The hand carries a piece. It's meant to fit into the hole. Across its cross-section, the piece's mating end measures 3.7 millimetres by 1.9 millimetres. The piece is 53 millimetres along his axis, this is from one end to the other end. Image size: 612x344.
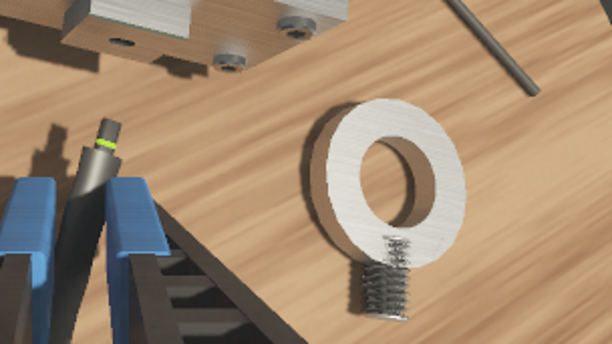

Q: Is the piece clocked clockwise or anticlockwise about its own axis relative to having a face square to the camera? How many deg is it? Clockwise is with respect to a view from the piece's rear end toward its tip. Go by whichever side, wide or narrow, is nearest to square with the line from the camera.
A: Can't tell exactly from this view: somewhere between 41 deg clockwise and 2 deg anticlockwise. I'd look again from closer, or from another side.
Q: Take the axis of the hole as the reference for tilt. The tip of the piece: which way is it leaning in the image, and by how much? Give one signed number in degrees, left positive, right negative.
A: -9°
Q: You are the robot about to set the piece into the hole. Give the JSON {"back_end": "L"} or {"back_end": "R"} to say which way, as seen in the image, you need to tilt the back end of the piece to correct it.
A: {"back_end": "R"}
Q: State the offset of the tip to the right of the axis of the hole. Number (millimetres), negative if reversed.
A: -0.1
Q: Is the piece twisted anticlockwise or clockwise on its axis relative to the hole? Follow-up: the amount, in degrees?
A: Can't tell exactly from this view: probably between 34 deg clockwise and 10 deg anticlockwise. A closer look or another angle would help.
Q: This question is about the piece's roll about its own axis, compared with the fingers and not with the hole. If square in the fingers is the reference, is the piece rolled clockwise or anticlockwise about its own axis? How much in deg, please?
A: Unclear from this view: probably between 34 deg clockwise and 10 deg anticlockwise. I'd look again from closer, or from another side.
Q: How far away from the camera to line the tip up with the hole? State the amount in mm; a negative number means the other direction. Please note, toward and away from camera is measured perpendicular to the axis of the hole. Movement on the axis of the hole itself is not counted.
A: -6.7
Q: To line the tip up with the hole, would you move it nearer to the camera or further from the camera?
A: nearer
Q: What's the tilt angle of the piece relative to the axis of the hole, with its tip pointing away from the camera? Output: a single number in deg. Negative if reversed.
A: -2
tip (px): (112,121)
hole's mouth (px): (121,42)
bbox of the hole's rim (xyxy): [109, 38, 133, 46]
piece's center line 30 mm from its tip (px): (61,296)
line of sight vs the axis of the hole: 70 deg
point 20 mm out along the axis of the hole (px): (107,160)
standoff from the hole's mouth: 11.8 mm
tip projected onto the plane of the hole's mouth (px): (119,55)
